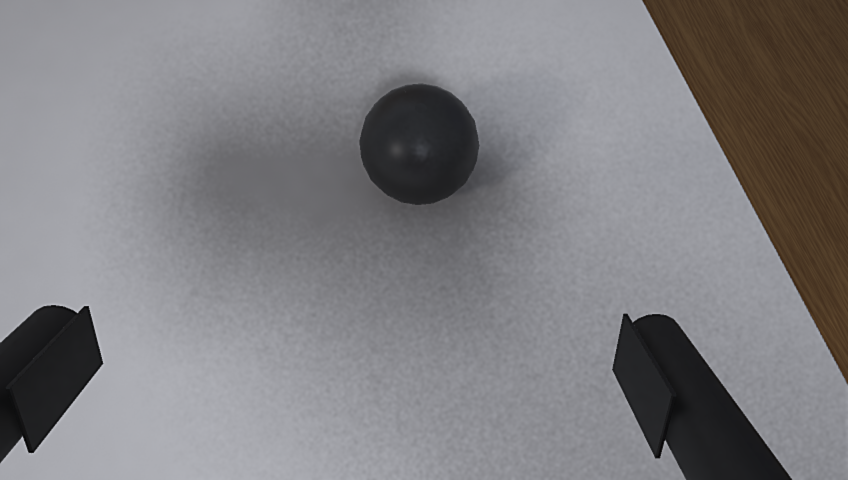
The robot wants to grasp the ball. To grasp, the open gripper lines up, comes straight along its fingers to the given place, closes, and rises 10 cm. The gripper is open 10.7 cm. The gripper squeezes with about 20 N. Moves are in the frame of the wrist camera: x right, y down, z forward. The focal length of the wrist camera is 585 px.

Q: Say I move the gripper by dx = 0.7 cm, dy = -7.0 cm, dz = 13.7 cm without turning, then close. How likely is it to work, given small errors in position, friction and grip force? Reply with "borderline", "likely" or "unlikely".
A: borderline
